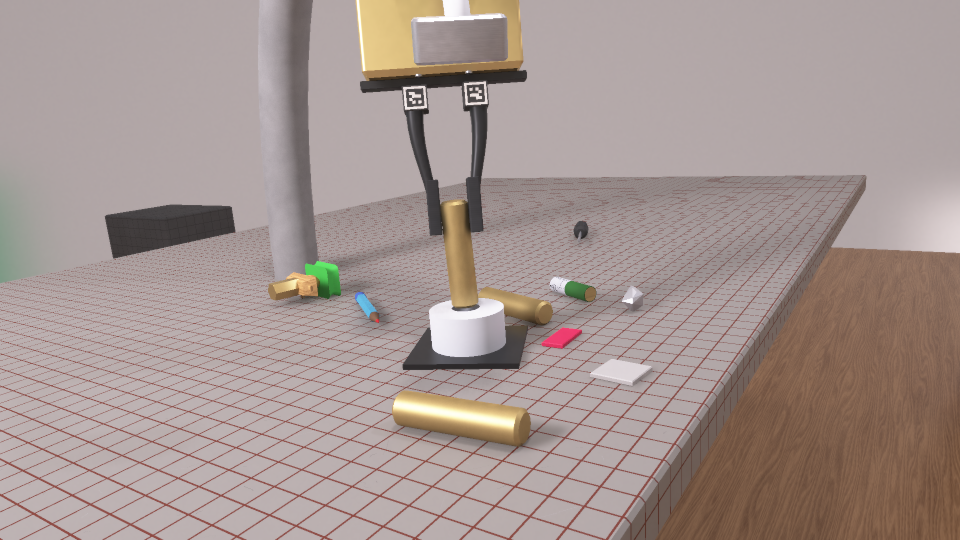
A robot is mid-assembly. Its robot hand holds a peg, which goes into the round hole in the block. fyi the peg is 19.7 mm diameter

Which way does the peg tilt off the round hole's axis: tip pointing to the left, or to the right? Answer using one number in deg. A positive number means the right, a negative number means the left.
2

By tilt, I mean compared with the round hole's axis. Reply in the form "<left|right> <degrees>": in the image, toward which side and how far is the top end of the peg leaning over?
left 2

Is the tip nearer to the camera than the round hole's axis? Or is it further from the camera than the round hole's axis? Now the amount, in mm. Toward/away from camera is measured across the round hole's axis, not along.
Can't tell exactly from this view: somewhere between 9.0 mm nearer and 2.0 mm further. A closer look or another angle would help.
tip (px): (465, 305)
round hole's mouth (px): (465, 307)
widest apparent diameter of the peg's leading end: 21 px
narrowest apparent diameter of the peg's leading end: 6 px
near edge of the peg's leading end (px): (465, 308)
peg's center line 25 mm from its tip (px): (461, 272)
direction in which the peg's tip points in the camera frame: [0.11, 0.97, 0.21]
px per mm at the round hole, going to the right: 1.4
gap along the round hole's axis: 1.5 mm
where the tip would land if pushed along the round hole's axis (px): (465, 307)
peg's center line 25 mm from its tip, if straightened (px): (462, 272)
